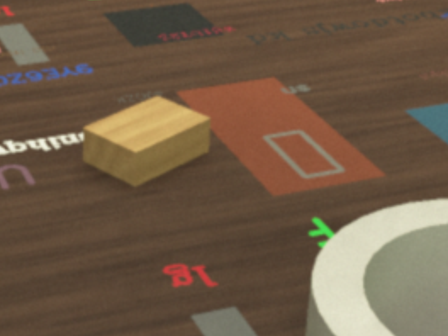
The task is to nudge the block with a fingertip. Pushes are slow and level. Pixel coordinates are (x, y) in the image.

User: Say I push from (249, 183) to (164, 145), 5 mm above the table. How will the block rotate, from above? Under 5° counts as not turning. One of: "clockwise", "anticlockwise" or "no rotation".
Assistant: anticlockwise
